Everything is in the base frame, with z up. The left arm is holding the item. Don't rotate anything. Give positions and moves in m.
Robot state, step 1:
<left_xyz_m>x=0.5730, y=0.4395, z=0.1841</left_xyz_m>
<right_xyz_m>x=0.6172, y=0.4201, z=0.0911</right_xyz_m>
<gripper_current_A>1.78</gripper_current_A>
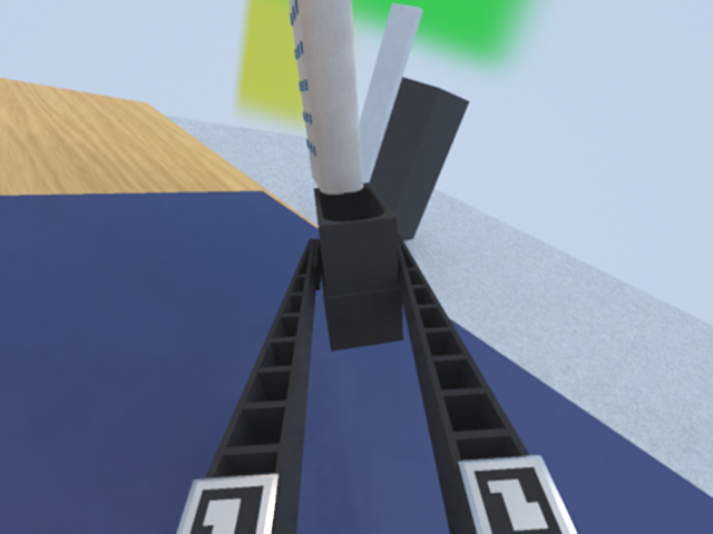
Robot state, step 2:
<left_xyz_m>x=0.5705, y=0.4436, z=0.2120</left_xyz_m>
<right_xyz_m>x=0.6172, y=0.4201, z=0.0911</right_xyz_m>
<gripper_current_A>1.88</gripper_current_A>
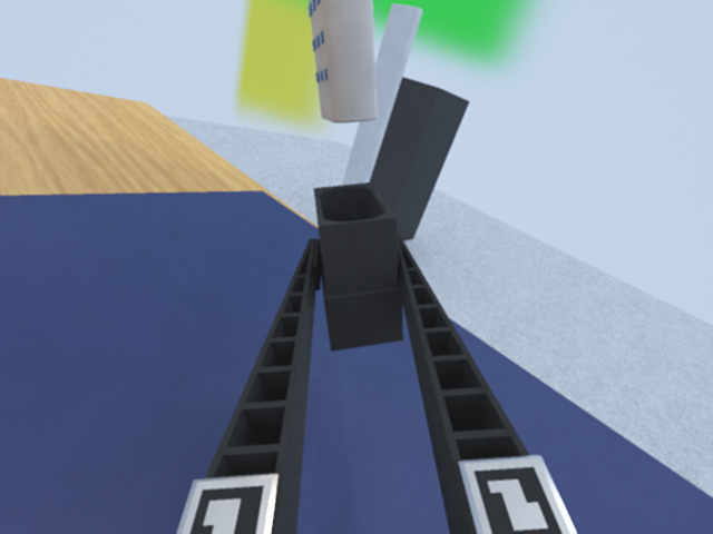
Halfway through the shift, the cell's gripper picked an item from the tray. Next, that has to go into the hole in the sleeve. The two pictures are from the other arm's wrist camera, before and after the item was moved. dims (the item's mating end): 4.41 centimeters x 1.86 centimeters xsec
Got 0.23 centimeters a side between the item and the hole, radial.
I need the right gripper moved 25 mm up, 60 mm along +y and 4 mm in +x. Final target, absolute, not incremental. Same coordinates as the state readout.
x=0.6212, y=0.4801, z=0.1161
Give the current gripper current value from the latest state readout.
1.88 A
